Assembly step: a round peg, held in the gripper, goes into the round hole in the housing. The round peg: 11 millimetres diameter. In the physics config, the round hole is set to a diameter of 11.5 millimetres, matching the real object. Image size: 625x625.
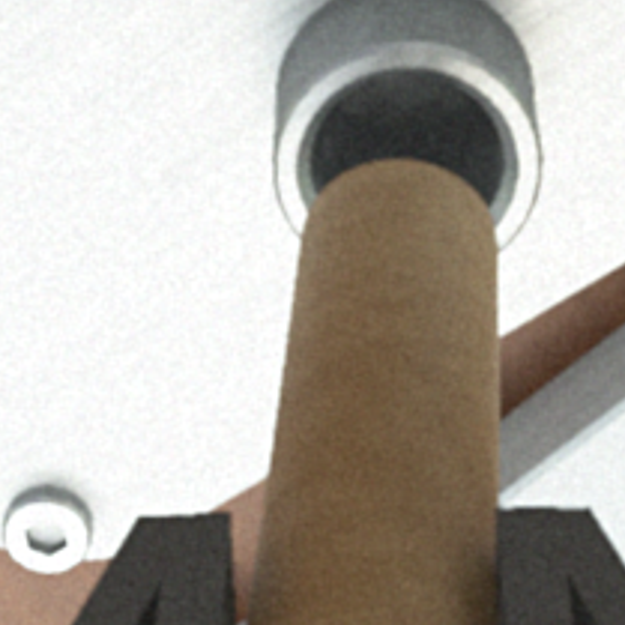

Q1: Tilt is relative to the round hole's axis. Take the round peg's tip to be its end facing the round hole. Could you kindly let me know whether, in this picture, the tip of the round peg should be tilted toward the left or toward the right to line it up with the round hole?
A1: The tip should be tilted toward the left.
